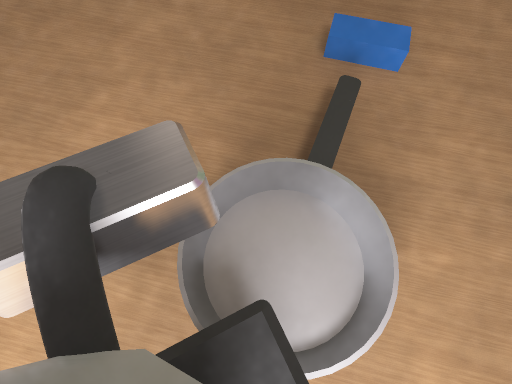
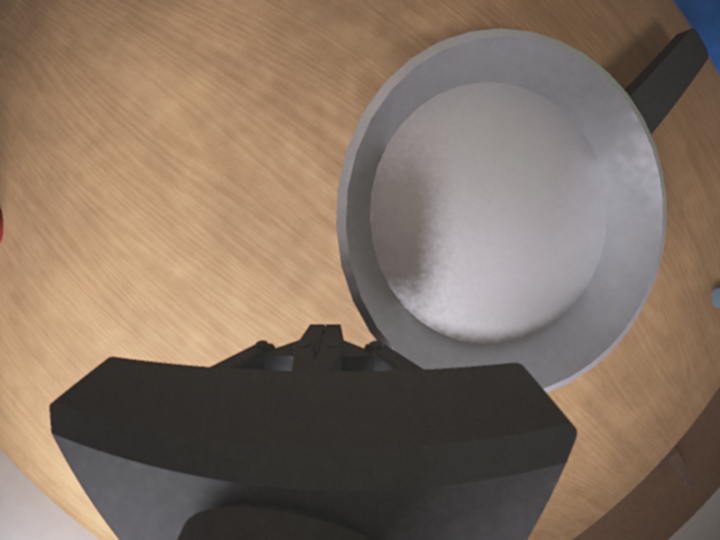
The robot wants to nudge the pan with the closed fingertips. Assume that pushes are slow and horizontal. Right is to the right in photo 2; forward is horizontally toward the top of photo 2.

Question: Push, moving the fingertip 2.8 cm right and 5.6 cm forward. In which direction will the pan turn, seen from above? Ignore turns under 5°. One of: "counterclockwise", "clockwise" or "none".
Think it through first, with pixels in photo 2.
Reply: The push goes from (326, 344) to (394, 212).
In photo 2, it goes mostly up.
The center of mass is at (525, 208). Projected to the push's height, it's at (540, 210).
The push's line passes left of the center of mass.
Pushing up, left of the center of mass, turns it clockwise.
Answer: clockwise

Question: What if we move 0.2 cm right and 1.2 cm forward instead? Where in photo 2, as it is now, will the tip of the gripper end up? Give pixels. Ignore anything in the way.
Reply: (329, 318)

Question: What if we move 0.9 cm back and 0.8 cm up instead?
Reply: (325, 371)

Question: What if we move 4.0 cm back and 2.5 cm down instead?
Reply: (333, 389)

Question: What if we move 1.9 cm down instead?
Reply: (329, 327)

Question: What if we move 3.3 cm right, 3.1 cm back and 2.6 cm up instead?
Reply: (405, 438)
